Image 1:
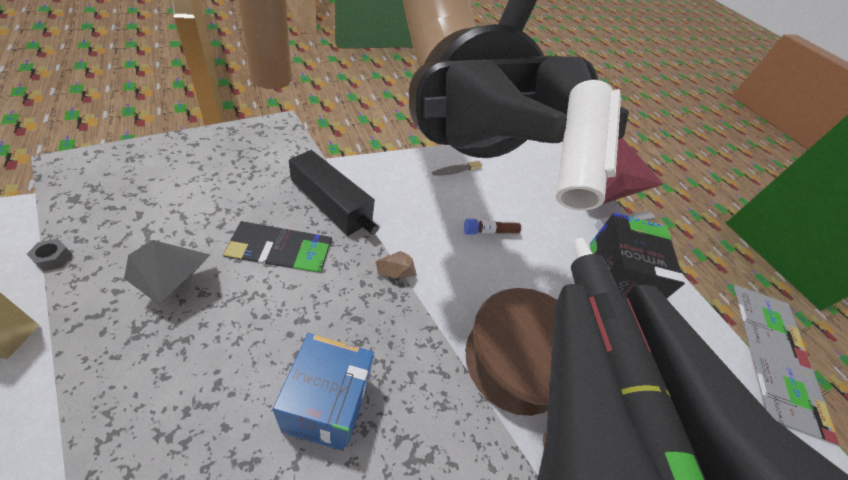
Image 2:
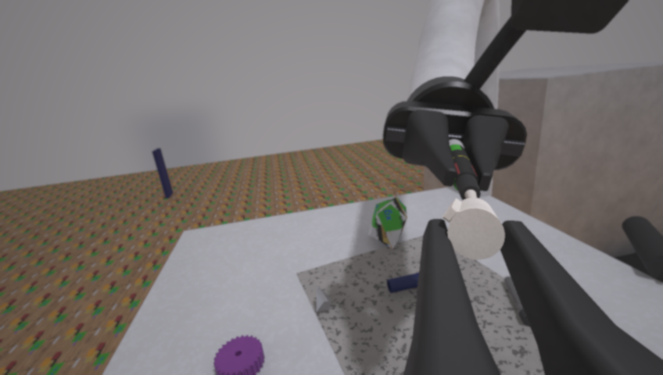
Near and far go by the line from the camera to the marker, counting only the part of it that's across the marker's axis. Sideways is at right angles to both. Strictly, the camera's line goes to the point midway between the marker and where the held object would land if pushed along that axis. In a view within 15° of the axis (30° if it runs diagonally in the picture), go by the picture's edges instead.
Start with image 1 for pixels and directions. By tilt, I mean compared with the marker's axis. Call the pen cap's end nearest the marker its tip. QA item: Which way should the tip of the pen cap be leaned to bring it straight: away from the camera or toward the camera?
The tip should be leaned 12° toward the camera.
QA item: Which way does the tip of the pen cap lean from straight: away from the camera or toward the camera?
The tip leans 12° away from the camera.
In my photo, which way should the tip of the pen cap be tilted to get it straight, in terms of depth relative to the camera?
Toward the camera
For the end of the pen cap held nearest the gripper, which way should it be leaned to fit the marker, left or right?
left
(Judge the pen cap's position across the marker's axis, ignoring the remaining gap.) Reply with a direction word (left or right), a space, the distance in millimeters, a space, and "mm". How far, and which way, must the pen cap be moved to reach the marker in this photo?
left 4.4 mm
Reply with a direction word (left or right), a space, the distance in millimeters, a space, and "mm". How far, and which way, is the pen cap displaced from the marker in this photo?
right 4.4 mm
